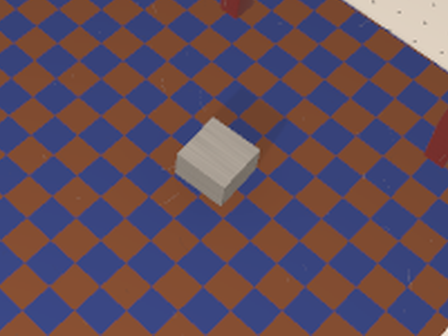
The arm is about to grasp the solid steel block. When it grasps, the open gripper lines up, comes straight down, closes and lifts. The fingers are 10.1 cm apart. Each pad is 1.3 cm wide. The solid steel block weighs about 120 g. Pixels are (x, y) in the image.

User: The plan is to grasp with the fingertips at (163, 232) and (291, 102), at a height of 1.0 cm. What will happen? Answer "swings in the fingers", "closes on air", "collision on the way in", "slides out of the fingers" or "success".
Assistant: success
